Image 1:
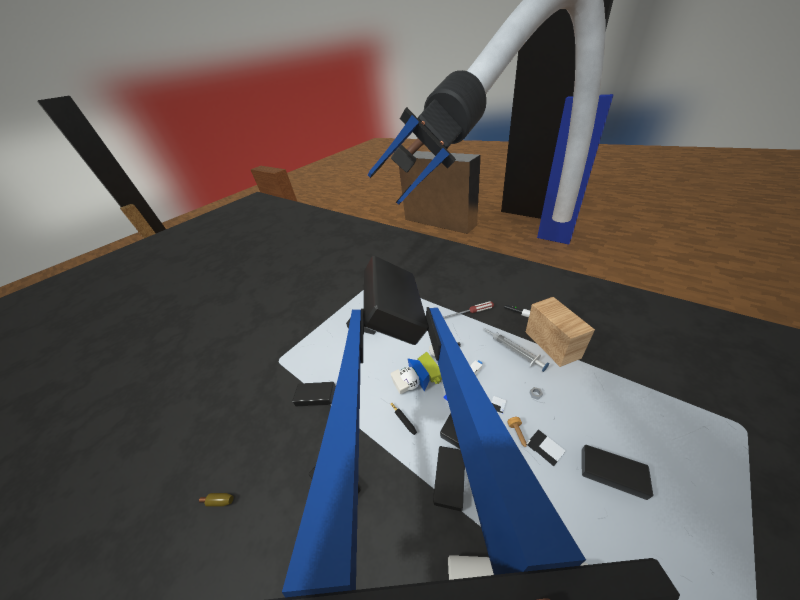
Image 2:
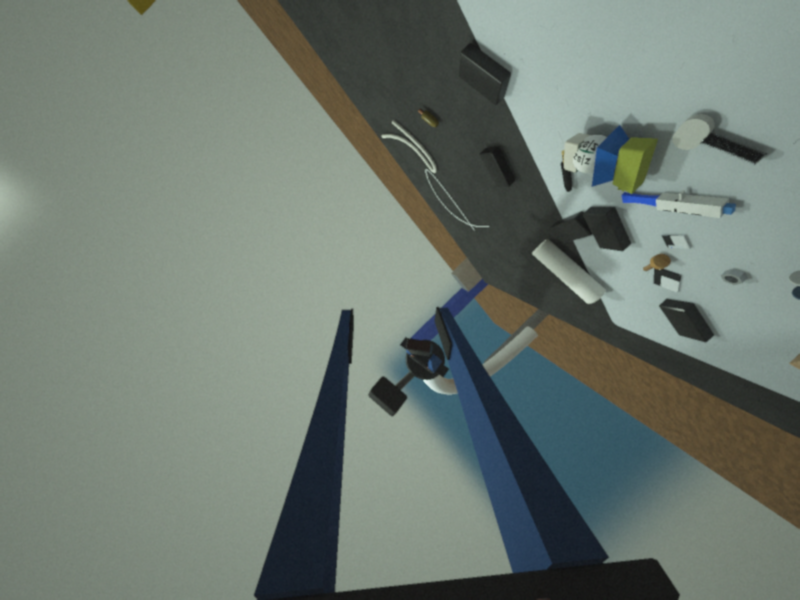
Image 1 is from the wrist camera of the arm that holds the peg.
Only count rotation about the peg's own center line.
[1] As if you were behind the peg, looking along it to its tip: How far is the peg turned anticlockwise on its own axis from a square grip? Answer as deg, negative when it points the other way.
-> -28
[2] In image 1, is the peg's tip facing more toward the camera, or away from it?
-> Away
